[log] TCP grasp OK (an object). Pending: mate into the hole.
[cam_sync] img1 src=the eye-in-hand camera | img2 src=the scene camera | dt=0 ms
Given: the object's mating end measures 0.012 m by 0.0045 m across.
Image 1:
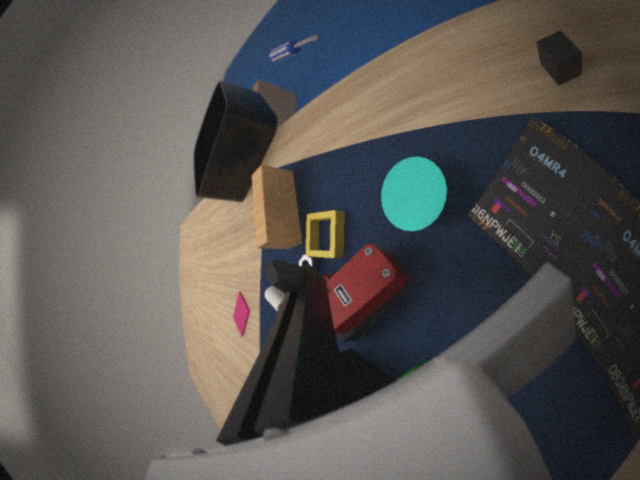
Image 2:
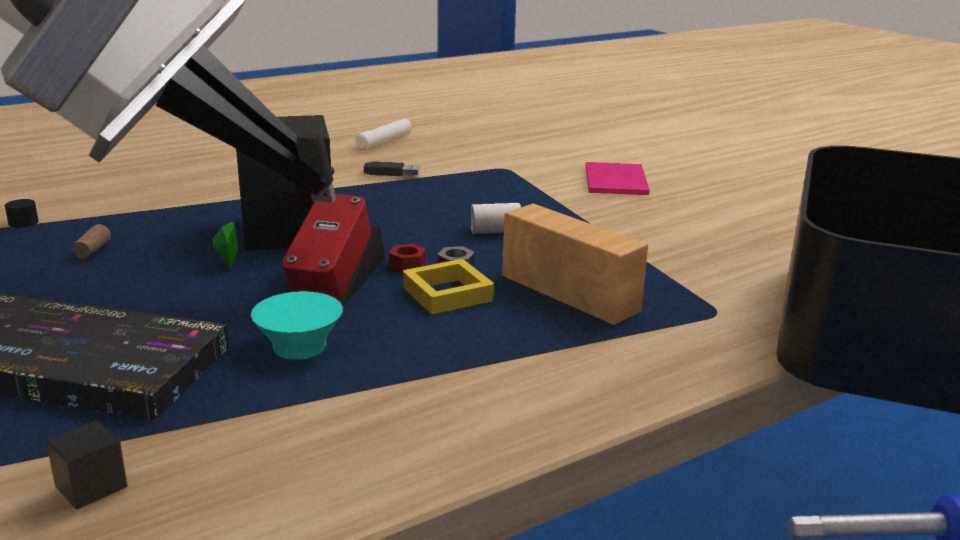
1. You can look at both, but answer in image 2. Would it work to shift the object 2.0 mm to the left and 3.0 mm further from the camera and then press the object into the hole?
No. Twist the object 3.7° anticlockwise, as seen from its rear end. Then make that move, and push it straight in.
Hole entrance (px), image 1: [342, 294]
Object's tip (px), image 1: [324, 284]
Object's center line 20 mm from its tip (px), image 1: [302, 279]
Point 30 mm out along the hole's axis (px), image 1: [314, 288]
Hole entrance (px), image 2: [326, 225]
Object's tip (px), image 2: [324, 199]
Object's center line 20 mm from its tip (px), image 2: [316, 169]
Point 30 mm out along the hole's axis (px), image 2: [316, 182]
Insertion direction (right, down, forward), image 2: [0.06, 0.72, 0.69]
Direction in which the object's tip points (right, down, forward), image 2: [0.09, 0.73, 0.68]
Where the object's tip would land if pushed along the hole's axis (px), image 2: [330, 228]
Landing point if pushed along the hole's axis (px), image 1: [342, 289]
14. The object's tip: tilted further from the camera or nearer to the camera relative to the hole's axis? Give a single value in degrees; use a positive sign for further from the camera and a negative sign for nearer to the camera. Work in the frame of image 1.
0.7
